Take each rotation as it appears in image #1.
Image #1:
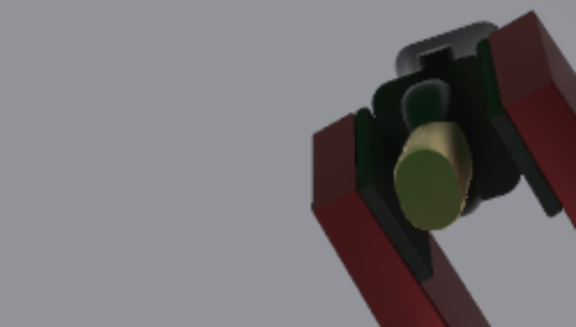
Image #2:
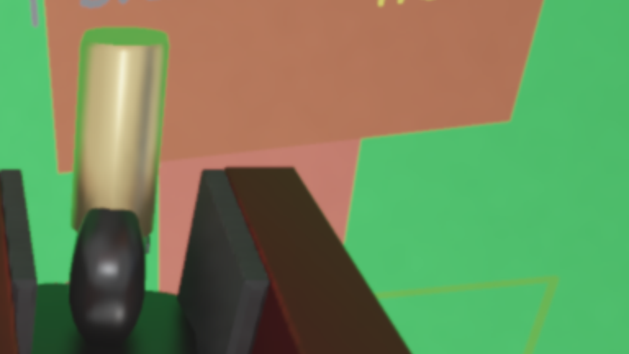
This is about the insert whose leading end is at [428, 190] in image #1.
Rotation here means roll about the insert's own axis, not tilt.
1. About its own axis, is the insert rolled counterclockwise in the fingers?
No
